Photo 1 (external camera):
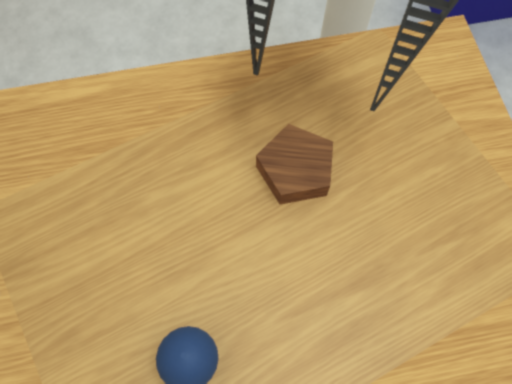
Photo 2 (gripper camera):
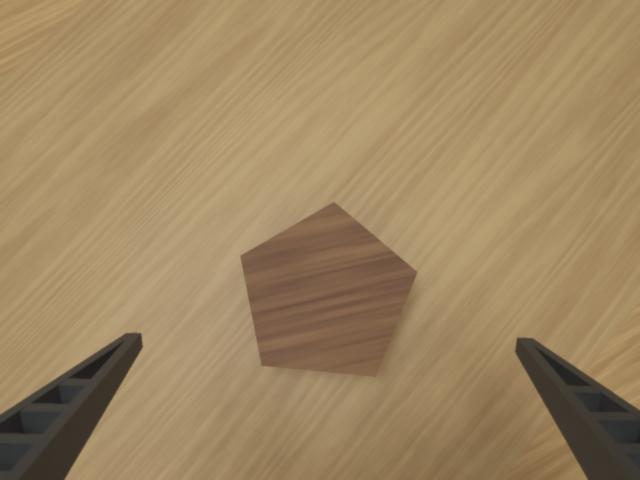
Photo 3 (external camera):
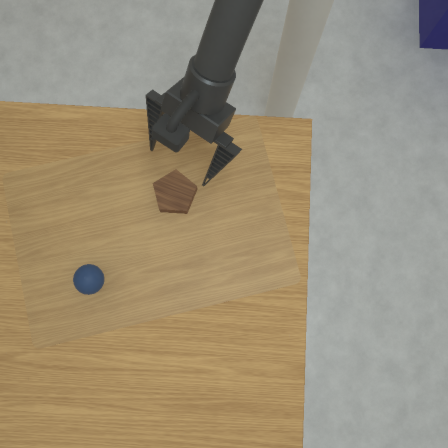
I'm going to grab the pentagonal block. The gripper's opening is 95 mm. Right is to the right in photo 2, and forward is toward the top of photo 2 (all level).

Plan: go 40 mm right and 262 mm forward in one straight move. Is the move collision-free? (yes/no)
yes
